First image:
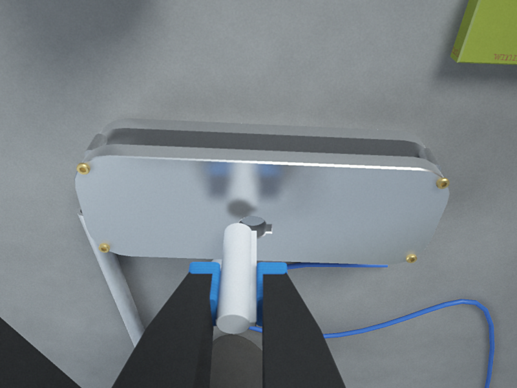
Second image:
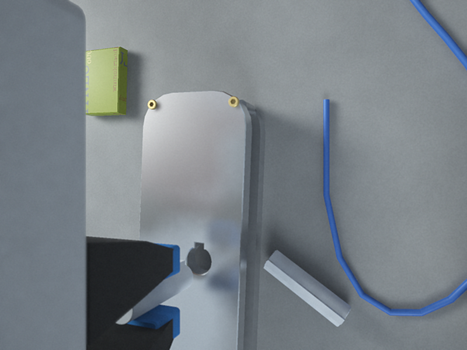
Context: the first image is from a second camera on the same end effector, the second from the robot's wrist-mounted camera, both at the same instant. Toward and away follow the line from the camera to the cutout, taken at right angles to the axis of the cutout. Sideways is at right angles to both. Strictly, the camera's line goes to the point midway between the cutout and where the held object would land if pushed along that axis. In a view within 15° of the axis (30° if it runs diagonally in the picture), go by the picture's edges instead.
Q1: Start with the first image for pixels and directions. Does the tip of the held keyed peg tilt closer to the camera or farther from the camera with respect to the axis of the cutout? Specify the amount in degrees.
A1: 0.0°

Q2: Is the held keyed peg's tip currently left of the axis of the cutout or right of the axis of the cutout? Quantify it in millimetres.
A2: 5.5 mm left

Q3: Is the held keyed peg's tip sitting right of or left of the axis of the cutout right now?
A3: Left

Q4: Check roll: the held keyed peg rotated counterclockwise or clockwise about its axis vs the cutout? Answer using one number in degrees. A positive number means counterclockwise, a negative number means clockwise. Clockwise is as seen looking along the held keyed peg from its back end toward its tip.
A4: 2.4

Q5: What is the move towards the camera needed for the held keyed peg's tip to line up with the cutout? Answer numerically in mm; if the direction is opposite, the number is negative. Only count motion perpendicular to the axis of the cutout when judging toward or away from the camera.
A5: -3.8

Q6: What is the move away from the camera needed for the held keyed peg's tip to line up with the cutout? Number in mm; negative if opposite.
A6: 3.8

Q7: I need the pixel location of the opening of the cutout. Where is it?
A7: [252, 228]

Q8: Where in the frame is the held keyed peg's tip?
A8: [238, 232]

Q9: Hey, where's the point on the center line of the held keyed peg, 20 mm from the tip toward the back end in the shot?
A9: [236, 273]

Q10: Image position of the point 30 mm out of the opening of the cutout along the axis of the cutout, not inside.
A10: [251, 288]

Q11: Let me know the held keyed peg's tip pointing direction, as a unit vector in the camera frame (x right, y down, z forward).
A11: [0.00, -0.62, 0.78]

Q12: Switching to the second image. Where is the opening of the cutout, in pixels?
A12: [198, 260]

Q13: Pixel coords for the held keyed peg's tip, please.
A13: [182, 276]

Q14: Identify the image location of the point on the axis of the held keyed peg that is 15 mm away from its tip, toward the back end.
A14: [162, 286]

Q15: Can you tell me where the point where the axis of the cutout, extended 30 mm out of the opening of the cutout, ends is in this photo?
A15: [159, 279]

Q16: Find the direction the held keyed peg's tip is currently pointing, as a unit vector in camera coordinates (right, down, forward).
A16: [0.37, 0.00, 0.93]

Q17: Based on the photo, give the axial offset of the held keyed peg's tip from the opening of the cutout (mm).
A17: 7.0

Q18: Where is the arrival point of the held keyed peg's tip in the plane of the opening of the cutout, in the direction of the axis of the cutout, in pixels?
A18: [190, 272]

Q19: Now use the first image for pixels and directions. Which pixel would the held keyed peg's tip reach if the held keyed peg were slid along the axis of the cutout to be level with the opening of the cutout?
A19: [238, 220]
